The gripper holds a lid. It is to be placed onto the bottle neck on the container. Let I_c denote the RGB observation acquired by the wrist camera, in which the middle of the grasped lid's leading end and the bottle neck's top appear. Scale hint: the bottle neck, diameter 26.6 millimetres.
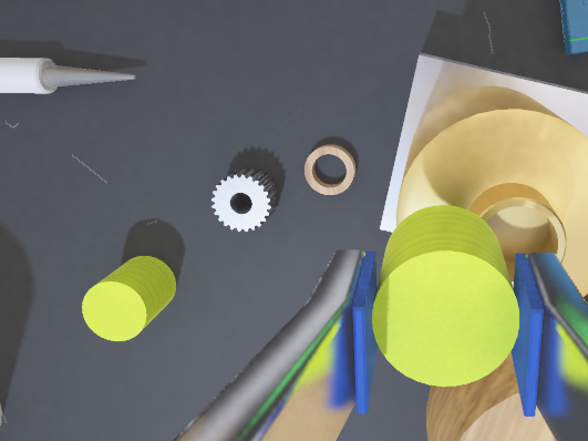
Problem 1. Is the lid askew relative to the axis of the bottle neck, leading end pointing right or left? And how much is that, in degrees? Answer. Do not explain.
0°

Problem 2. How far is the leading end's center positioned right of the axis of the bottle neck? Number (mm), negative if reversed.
-20.0

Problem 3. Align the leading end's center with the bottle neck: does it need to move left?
no

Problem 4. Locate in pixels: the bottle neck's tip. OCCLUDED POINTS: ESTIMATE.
(517,244)

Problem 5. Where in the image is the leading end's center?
(443,260)

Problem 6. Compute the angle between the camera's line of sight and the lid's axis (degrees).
24

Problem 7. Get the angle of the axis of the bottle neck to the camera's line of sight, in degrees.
23

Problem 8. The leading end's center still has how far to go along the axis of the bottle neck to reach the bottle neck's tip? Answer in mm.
9.6 mm

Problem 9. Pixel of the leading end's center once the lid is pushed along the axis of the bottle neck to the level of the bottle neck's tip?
(442,246)

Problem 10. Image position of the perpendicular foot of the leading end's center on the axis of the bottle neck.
(523,259)

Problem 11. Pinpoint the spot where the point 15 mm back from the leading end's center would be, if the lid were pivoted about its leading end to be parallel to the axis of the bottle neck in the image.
(443,287)

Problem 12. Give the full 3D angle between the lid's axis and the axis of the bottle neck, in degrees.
0
